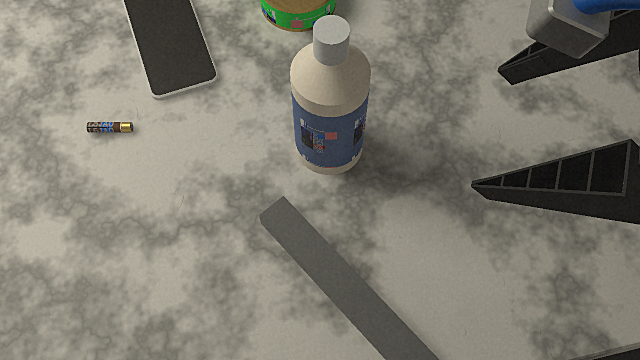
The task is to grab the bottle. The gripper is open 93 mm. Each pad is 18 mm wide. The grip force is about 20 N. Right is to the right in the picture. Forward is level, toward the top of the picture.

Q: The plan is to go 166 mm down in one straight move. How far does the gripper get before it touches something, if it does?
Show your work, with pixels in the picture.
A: Path of the gripper's tip: (492, 130) to (450, 221)
Height above the table: 166 mm to 1 mm
After 161 mm, a finger hits the table at (468, 179).
Answer: About 161 mm
